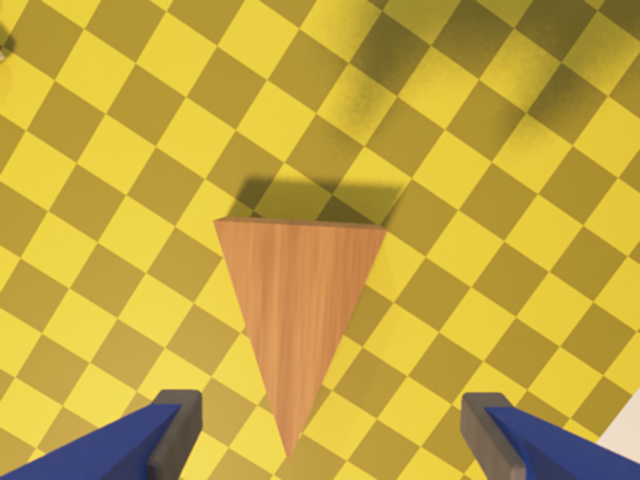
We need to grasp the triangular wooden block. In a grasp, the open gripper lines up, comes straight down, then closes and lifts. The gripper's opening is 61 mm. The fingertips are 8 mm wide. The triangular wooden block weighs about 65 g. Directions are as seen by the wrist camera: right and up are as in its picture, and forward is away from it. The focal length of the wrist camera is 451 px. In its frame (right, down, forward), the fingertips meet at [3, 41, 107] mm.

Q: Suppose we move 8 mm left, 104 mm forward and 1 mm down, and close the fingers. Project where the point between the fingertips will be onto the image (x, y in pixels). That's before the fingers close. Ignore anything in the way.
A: [308, 328]

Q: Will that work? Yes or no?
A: Yes
